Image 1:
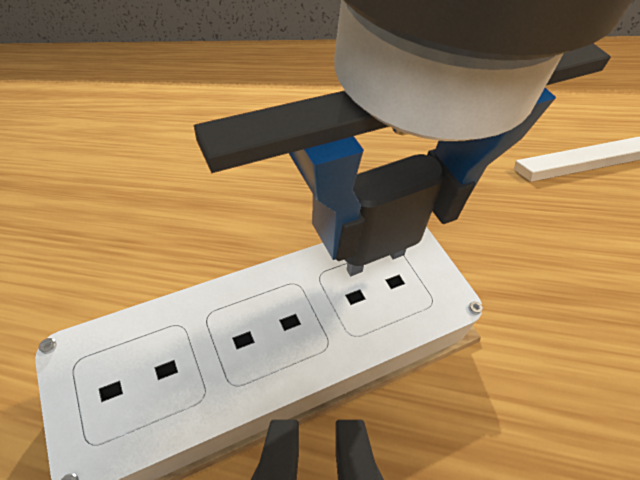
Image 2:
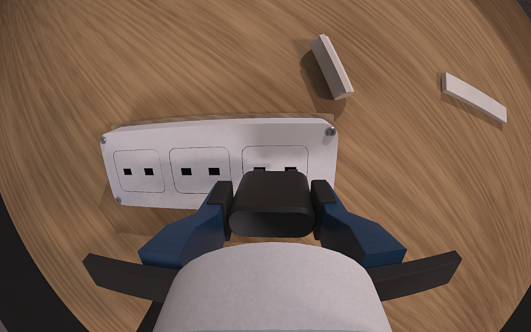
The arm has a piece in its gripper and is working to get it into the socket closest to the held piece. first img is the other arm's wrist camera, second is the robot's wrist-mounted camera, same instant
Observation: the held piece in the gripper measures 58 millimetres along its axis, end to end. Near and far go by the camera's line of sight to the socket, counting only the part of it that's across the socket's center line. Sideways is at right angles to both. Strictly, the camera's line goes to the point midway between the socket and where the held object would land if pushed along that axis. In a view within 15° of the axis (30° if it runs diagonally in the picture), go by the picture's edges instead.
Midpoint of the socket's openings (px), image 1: x=375, y=289
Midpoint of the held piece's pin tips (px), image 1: x=375, y=263
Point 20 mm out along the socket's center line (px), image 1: x=383, y=266
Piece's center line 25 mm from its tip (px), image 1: x=383, y=230
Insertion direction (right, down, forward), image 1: [-0.08, 0.58, 0.81]
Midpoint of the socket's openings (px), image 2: x=275, y=170
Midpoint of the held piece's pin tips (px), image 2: x=275, y=171
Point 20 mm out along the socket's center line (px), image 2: x=275, y=183
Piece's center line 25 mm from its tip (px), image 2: x=273, y=189
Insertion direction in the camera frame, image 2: [0.02, -0.36, 0.93]
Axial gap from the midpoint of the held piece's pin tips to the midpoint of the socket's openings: 14.8 mm
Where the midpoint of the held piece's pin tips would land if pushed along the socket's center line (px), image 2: x=275, y=163
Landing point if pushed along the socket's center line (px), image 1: x=370, y=279
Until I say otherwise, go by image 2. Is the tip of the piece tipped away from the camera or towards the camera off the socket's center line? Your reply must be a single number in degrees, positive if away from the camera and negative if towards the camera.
0.2
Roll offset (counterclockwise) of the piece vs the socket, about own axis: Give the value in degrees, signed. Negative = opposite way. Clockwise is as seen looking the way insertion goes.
0.0
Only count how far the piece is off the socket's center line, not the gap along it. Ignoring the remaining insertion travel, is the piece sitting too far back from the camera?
No.
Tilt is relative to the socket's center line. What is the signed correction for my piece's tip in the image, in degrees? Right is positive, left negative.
-3.3°
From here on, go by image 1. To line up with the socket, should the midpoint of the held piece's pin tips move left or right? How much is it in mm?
3.9 mm right
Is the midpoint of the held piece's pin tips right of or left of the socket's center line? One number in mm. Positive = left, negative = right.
3.9
